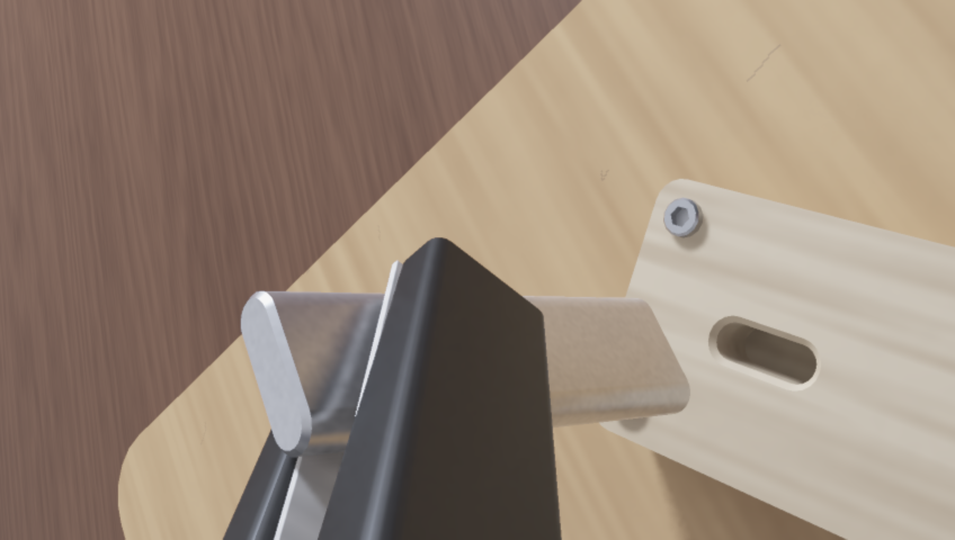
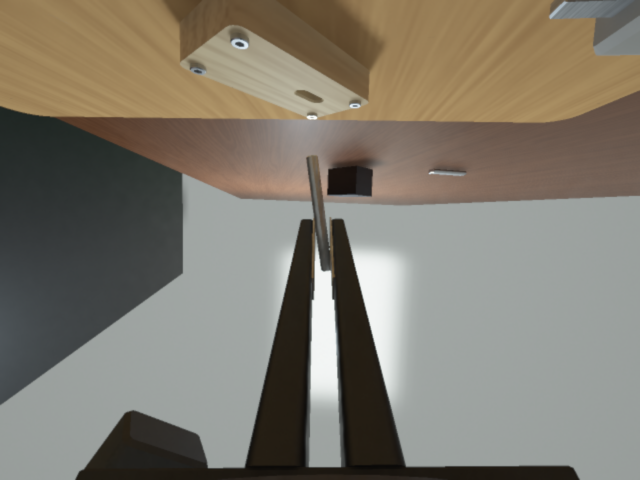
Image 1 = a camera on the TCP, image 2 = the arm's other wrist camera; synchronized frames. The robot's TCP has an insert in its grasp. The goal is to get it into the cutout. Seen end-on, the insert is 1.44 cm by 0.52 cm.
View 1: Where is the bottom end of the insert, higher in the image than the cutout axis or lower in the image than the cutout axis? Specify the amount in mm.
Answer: Lower, 2.1 mm
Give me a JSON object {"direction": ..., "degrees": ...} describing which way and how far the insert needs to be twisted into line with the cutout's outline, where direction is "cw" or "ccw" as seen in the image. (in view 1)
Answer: {"direction": "ccw", "degrees": 41}
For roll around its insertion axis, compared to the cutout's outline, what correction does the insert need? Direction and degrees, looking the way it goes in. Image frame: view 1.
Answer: Counterclockwise 41°
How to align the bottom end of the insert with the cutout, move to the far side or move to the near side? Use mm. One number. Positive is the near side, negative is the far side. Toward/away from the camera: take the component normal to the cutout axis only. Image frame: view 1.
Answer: 1.2
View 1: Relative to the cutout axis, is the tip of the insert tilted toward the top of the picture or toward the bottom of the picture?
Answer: Up
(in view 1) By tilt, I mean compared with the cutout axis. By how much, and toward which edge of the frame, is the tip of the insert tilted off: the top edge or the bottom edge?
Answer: 6° toward the top edge
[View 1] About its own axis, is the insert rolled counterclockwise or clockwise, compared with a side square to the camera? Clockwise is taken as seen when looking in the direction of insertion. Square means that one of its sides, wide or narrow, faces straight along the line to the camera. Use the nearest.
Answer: Counterclockwise
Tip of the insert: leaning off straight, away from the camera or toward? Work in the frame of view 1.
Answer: Toward
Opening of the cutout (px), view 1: (762, 352)
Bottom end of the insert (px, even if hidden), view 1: (655, 354)
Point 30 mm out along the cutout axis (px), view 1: (655, 336)
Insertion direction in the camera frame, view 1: [0.62, 0.12, 0.78]
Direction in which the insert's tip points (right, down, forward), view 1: [0.72, 0.03, 0.69]
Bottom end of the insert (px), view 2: (312, 158)
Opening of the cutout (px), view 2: (309, 96)
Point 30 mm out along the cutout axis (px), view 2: (307, 164)
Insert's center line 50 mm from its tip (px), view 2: (326, 265)
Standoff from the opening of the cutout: 27.2 mm
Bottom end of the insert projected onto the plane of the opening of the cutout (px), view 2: (314, 96)
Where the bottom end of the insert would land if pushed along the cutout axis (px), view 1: (752, 366)
